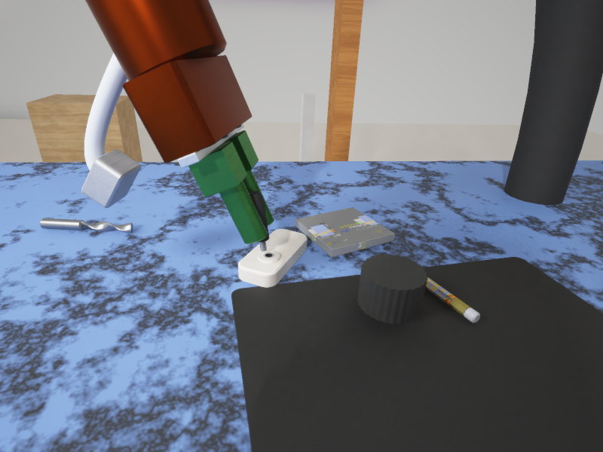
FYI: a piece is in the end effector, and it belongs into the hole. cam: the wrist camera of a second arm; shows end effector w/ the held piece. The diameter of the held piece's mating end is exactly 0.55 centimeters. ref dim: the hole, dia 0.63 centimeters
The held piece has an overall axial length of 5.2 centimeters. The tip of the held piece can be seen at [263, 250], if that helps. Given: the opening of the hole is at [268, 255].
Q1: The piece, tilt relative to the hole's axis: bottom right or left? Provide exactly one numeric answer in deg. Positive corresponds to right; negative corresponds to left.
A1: 7
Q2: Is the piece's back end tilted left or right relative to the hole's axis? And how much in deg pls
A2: 7° left
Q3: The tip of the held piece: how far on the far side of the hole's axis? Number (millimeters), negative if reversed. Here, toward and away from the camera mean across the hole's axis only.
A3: -1.4
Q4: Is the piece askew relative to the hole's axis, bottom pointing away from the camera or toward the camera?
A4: Toward
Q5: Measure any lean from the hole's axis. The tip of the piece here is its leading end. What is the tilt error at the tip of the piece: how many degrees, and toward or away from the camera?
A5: 3° toward the camera
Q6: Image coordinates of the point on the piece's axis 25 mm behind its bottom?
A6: [259, 223]
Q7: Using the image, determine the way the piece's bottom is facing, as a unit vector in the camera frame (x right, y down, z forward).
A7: [0.10, 0.91, 0.41]
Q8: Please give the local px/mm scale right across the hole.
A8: 1.2
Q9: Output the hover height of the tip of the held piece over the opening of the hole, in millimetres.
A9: 5.6
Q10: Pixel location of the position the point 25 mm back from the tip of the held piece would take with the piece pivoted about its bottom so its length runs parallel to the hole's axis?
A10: [263, 224]
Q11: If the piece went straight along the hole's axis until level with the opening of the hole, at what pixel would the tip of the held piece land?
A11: [263, 256]
